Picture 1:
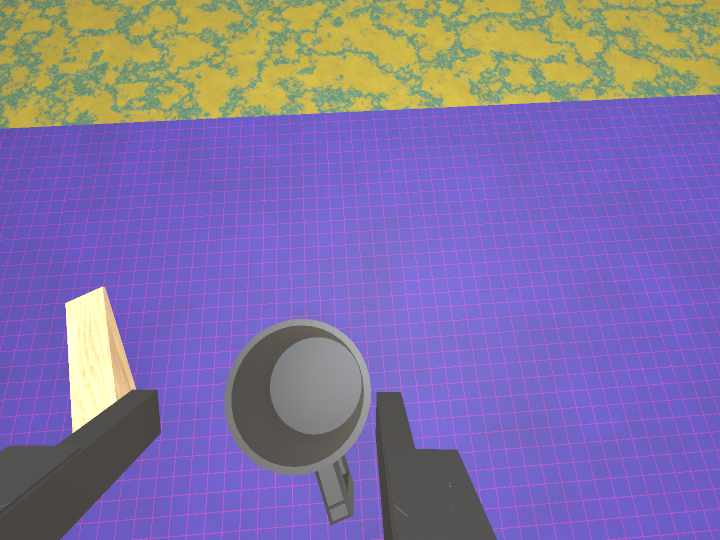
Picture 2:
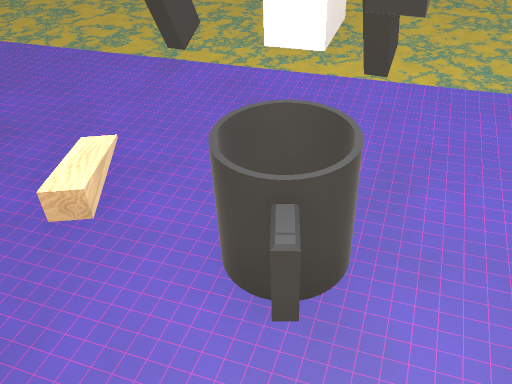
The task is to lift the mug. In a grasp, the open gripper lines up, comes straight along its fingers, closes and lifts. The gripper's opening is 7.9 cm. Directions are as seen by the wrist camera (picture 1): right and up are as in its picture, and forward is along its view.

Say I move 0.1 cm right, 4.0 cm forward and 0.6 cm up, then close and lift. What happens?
The fingers miss it, and close on air.

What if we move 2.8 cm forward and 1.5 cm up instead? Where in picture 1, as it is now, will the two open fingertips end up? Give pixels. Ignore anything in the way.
[198, 350] and [372, 352]

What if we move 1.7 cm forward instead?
[186, 392] and [373, 394]

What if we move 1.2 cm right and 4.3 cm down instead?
[191, 529] and [407, 531]

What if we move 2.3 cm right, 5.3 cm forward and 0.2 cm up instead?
[265, 362] and [413, 364]

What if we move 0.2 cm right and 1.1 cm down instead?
[164, 439] and [380, 441]

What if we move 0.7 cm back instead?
[146, 420] and [377, 422]

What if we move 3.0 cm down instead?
[159, 494] and [376, 495]
